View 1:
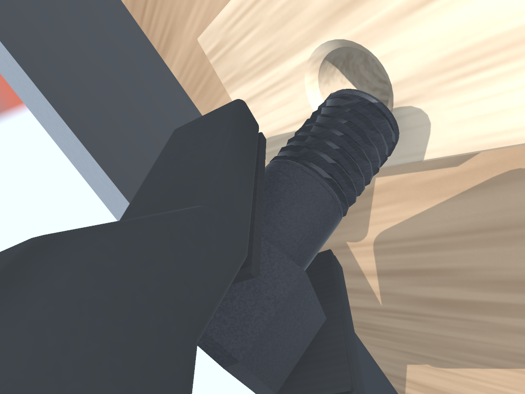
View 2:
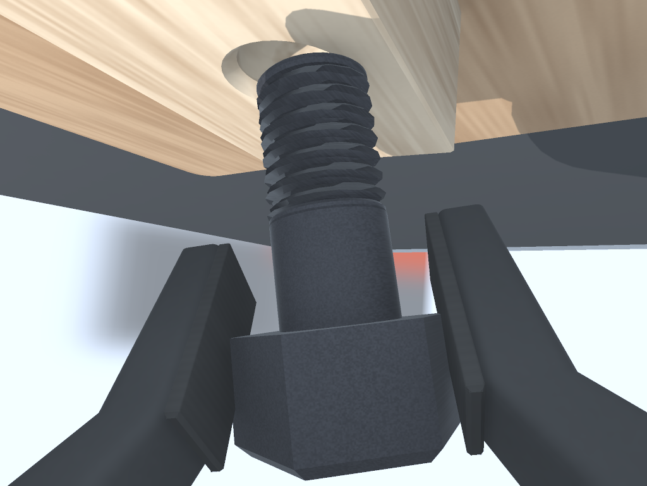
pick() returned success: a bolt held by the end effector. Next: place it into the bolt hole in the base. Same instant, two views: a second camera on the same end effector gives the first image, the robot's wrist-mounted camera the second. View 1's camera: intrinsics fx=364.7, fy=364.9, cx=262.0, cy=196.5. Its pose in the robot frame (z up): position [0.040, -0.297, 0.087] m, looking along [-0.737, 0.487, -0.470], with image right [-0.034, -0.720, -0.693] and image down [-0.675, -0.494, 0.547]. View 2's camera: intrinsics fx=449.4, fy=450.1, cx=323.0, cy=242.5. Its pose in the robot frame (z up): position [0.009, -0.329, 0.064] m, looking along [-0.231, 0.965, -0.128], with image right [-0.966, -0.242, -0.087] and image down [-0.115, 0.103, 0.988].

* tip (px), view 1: (361, 122)
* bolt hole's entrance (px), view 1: (345, 93)
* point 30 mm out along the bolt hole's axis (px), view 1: (232, 172)
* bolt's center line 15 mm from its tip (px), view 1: (316, 177)
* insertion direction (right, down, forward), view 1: [0.69, -0.55, 0.47]
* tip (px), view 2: (311, 83)
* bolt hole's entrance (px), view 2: (289, 79)
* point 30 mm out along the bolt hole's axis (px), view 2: (269, 277)
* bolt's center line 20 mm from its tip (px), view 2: (328, 223)
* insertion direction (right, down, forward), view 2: [0.09, -0.99, 0.13]
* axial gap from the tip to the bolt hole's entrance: 0.0030 m
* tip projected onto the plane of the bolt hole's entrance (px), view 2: (313, 63)
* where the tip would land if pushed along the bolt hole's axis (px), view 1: (370, 115)
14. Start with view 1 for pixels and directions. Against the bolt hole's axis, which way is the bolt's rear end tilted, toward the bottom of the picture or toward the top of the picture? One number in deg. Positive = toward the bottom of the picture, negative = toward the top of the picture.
10
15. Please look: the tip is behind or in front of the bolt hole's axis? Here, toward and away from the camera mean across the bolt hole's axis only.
in front
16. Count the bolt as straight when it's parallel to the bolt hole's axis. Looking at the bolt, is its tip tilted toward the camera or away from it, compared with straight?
toward
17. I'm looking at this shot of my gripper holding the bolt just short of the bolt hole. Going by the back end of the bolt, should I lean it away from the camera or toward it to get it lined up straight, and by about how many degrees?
Toward the camera, 6°
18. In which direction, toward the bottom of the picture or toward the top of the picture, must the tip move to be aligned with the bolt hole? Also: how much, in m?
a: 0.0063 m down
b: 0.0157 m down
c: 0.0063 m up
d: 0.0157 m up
c
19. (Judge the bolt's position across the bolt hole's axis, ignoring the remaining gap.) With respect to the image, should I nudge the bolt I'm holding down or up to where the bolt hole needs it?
up
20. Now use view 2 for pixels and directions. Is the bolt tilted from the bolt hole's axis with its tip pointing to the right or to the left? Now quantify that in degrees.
11 degrees left
